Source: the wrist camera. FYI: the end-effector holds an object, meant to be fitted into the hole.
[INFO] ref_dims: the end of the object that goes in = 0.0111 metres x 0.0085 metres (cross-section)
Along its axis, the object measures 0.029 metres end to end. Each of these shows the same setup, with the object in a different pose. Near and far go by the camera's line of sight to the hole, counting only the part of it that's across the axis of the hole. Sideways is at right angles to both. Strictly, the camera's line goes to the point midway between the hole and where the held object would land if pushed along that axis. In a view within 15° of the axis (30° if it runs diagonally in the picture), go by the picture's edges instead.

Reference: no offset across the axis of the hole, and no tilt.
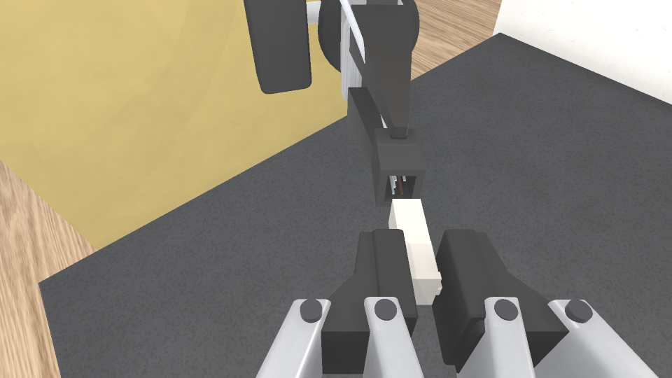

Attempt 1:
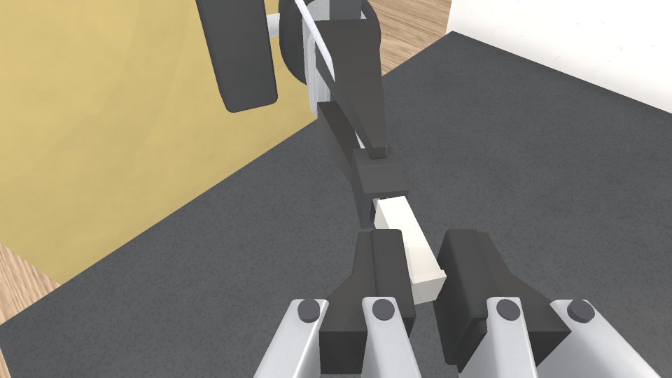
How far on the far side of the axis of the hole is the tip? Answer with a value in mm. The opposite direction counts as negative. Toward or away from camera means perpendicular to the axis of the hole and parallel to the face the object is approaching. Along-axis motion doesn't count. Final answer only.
-5.5
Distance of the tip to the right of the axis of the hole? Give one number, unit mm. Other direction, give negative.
+1.4
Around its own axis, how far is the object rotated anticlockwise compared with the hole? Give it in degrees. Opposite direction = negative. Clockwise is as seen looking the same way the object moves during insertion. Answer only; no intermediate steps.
0
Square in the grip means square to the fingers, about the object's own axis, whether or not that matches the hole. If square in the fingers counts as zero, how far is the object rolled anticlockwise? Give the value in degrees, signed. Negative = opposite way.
-1
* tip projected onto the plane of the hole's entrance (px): (385, 198)
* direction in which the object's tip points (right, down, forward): [-0.23, -0.71, 0.66]

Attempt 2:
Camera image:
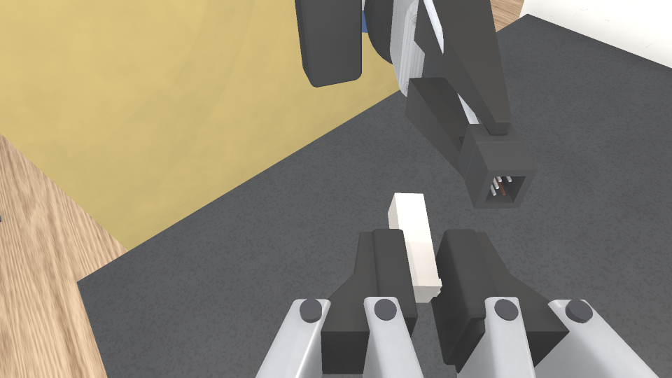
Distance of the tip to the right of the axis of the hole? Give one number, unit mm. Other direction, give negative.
-29.1
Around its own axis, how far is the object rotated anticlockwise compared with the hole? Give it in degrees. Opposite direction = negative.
-5
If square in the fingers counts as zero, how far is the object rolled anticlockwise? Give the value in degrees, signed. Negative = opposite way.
-3
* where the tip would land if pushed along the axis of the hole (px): (403, 195)
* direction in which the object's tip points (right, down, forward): [-0.01, -0.82, 0.58]

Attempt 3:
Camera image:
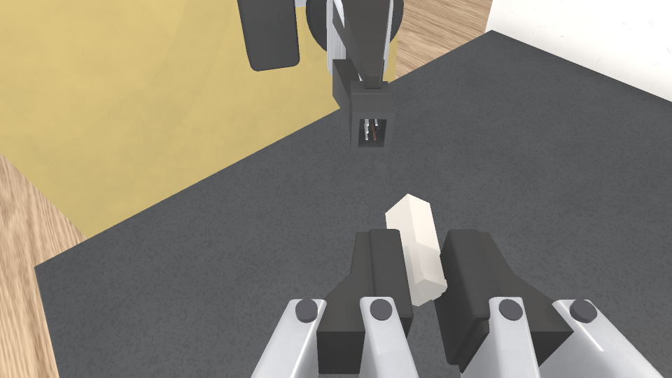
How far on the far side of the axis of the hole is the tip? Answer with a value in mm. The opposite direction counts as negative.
+10.3
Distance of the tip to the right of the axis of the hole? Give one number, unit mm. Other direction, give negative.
+7.1
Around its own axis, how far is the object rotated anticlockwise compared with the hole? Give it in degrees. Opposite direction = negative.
-31
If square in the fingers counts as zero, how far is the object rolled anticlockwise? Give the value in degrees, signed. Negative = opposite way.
-31
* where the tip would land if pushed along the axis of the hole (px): (395, 152)
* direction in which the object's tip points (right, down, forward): [0.00, -0.74, 0.67]

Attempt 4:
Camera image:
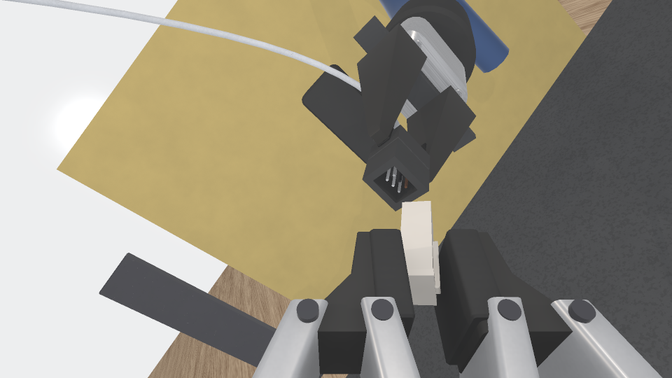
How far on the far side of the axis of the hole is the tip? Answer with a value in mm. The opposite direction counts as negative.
+3.9
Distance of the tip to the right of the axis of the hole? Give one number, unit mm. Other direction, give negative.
+8.2
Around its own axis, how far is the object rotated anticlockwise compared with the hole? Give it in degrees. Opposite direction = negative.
-34
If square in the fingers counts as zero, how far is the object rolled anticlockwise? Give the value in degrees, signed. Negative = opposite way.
+14
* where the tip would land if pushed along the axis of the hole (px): (419, 197)
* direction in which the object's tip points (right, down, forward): [0.17, -0.63, 0.75]

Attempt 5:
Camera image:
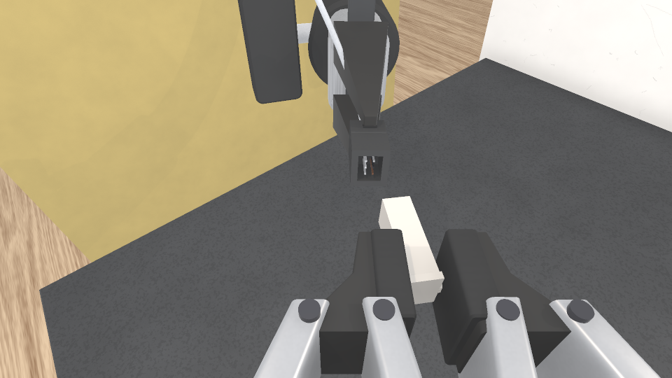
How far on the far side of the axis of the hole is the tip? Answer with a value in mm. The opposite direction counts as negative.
-5.7
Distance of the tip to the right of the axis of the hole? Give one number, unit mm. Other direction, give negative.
+5.9
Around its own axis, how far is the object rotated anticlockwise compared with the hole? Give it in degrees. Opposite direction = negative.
0
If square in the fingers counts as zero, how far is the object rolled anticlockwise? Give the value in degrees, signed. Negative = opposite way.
-1
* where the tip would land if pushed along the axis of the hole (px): (383, 154)
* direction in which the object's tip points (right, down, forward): [-0.16, -0.72, 0.67]

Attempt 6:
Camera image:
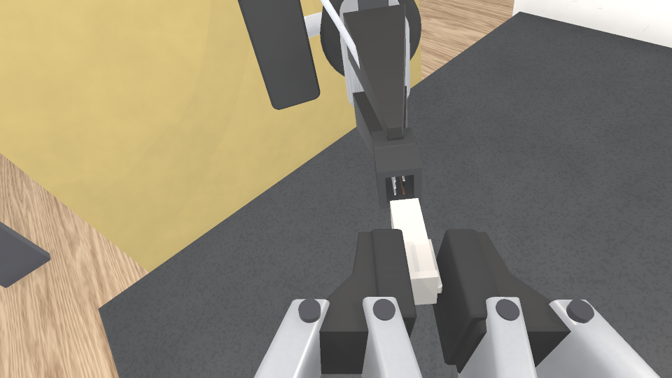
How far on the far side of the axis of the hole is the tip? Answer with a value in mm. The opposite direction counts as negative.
-0.1
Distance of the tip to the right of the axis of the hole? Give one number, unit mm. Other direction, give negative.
0.0
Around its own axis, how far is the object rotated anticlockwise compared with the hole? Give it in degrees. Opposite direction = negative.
0
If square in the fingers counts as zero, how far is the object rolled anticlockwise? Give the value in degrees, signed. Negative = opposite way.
+9
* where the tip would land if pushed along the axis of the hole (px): (400, 189)
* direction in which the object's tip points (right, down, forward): [0.00, -0.68, 0.73]

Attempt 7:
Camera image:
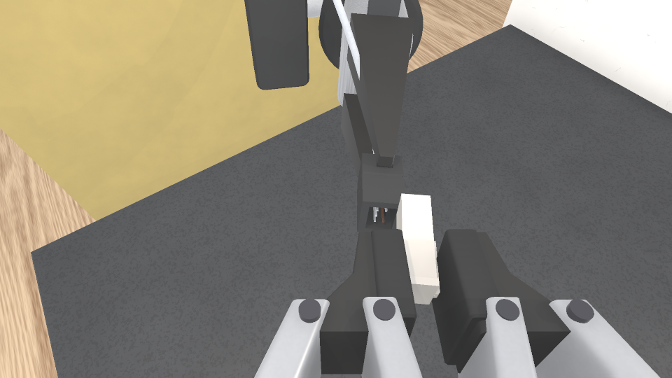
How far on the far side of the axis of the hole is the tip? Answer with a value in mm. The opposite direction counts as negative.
-10.4
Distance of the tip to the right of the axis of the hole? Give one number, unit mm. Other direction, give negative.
+10.5
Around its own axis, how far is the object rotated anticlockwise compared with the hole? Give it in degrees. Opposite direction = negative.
+3
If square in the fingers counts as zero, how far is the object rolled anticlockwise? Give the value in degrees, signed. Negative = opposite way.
0
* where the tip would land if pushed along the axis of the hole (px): (411, 196)
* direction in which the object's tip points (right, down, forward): [0.09, -0.79, 0.61]
